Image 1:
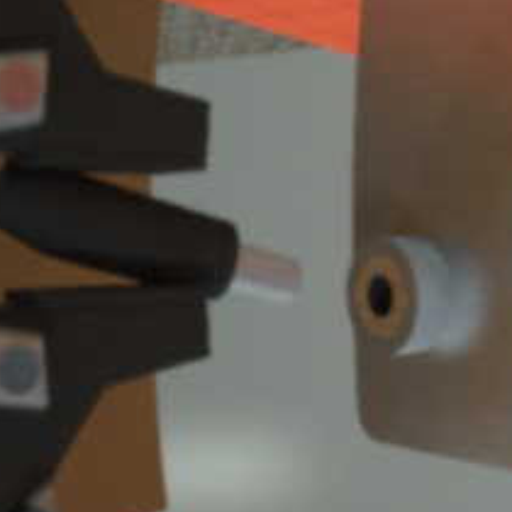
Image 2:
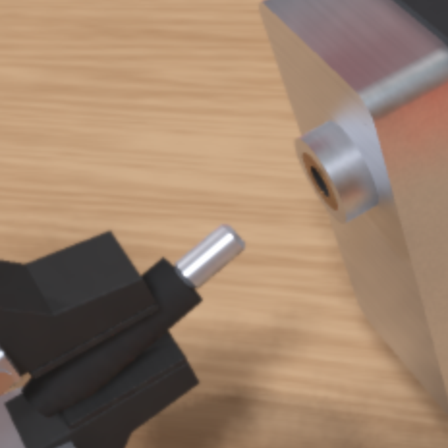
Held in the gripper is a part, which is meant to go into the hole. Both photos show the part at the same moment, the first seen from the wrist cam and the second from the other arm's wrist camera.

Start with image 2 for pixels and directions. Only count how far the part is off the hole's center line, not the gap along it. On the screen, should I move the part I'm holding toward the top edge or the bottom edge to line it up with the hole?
top

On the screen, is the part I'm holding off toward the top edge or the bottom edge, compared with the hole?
bottom

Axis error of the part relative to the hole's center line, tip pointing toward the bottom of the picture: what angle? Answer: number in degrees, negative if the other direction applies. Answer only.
-11

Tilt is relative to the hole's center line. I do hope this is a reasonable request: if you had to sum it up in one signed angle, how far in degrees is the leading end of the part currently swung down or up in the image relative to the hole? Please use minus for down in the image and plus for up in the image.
+11°

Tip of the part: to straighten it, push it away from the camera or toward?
Away

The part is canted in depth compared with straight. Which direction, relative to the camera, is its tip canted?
Toward the camera

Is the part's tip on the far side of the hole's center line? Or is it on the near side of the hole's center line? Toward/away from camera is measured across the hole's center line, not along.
far side
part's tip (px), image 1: (294, 281)
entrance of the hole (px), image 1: (380, 296)
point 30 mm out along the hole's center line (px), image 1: (187, 308)
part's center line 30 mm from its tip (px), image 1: (76, 218)
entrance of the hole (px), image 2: (320, 181)
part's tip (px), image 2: (237, 233)
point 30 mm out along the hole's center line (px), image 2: (150, 274)
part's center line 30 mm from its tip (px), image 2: (86, 360)
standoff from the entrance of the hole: 15 mm
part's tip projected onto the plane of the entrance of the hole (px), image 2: (319, 188)
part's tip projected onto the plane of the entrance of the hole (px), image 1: (386, 276)

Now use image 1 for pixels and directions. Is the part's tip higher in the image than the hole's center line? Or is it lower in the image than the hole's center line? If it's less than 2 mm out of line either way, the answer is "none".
higher
